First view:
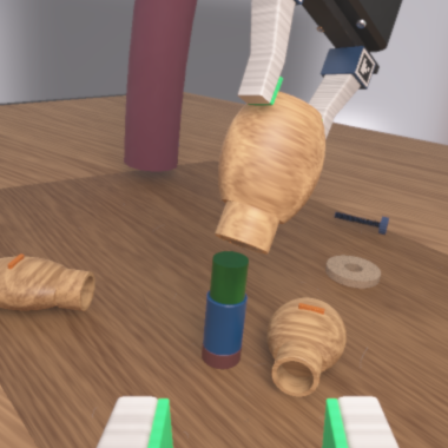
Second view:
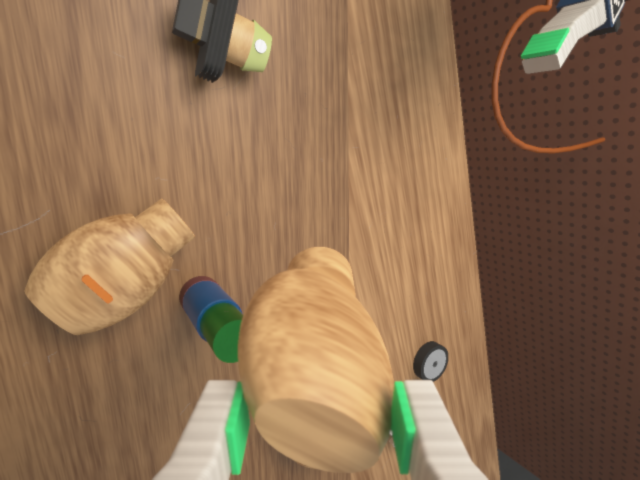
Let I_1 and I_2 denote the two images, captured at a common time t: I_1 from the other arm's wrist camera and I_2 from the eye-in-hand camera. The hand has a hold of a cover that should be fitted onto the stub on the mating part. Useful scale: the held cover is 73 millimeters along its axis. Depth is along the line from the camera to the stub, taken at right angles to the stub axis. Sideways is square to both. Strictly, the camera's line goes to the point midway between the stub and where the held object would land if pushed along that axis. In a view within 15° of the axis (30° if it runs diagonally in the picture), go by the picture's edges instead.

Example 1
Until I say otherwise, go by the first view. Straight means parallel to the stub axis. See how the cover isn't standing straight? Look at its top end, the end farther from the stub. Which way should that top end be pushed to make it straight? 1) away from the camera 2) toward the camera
2
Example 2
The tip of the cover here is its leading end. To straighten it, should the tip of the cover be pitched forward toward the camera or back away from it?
The tip should be pitched back away from the camera.
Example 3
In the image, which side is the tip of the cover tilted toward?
Left
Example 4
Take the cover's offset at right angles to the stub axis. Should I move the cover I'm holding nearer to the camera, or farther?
I should move it farther.
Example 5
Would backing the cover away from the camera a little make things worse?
No
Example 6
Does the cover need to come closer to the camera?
No.
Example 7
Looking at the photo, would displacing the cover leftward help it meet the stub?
Yes
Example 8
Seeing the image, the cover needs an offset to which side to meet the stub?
The left
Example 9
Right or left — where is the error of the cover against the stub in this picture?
Right
